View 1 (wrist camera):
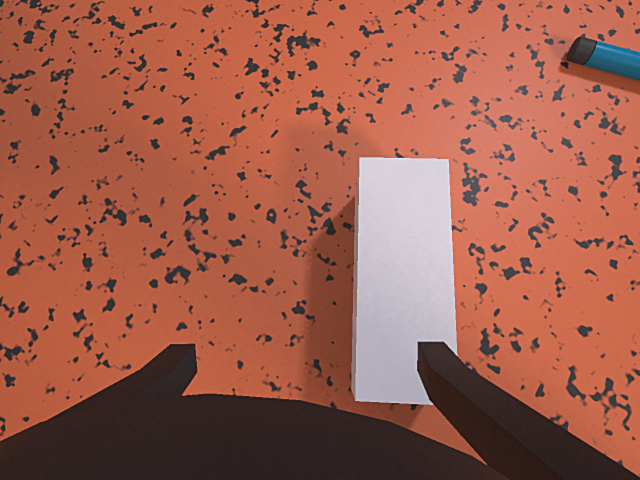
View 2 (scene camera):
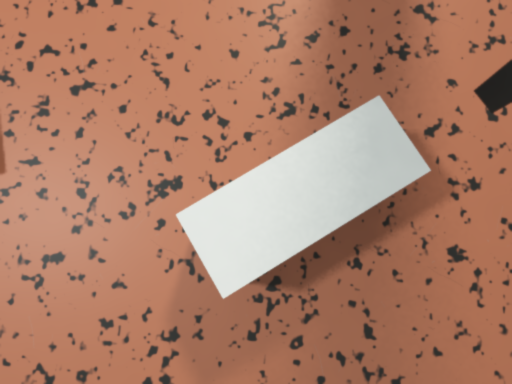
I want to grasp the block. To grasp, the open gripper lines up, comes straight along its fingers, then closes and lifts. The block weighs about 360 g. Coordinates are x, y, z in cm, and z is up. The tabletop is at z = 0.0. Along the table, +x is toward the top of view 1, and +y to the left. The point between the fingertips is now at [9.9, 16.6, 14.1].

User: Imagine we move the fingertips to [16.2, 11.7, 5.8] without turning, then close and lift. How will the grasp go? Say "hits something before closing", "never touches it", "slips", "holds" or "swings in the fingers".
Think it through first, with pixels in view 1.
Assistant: Open fingertips: [345, 234] and [472, 232]
Their height above the table: 5.8 cm
Way in: clear.
The fingers overlap it by 0.4 cm from their tips.
Width at the pads: 5.0 cm
Once gripped, the pads press on it about 5° from head-on.
Weight: about 360 g
Center of mass: [397, 280]
The pads can hold that.
Answer: holds
